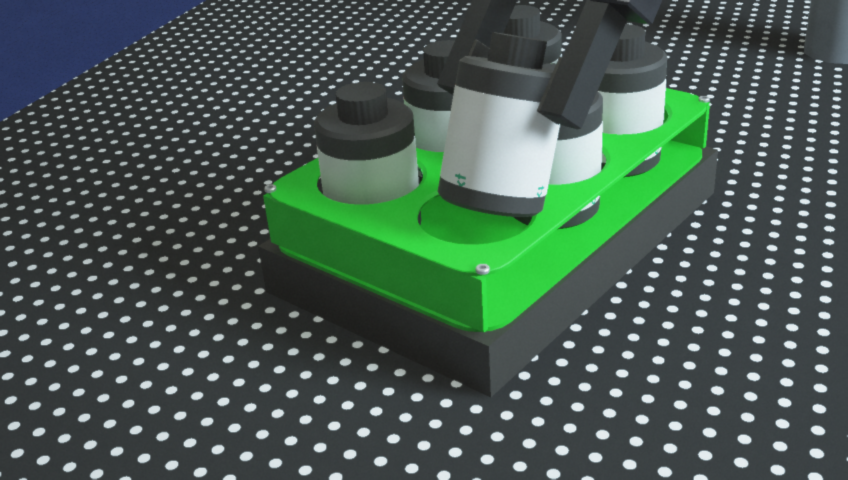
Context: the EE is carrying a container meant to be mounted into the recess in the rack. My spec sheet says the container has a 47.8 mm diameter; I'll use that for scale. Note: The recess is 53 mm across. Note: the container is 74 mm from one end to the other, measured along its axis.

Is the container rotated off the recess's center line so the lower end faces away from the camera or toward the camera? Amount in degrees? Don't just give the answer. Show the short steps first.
If it were straight, the container would be seen about 61° from end-on
It's seen about 79° from end-on
Its top leans 79 - 61 = 18° away from the camera, so its lower end points toward the camera
Final answer: Toward, 18°

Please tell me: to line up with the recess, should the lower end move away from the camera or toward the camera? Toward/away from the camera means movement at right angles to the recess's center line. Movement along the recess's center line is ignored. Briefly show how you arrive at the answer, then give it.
Lower end at (489, 203), recess at (474, 212)
Gap along the axis ≈ 8.2 mm
Pushed straight in, it lands at (489, 219)
Its miss has a component of 8.3 px toward the camera
Scale that way ≈ 1.1 px/mm
Offset = 8.3 / 1.1 = 7.5 mm
Final answer: Away

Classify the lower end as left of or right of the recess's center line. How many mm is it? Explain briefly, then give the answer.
Lower end at (489, 203), recess at (474, 212)
Gap along the axis ≈ 8.2 mm
Pushed straight in, it lands at (489, 219)
Its miss has a component of 14.9 px right
Scale that way ≈ 2.2 px/mm
Offset = 14.9 / 2.2 = 6.8 mm
Final answer: Right, 6.8 mm

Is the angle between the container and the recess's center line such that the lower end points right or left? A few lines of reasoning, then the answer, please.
Lower end at (489, 203)
50 mm back along its center line: (509, 92)
If it were straight, that would be at (485, 100)
The difference has a component of 24.7 px right
At about 2.35 px/mm, that's 24.7 / 2.35 = 10.5 mm
Its top leans asin(10.5 / 50) = 12° that way, so its lower end points left
Final answer: Left

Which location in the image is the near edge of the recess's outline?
(475, 242)

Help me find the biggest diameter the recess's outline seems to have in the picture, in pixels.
116 px

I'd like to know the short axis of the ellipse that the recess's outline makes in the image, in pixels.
58 px

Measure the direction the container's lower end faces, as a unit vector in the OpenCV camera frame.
[-0.16, 0.96, 0.24]

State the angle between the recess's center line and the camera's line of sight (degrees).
60°
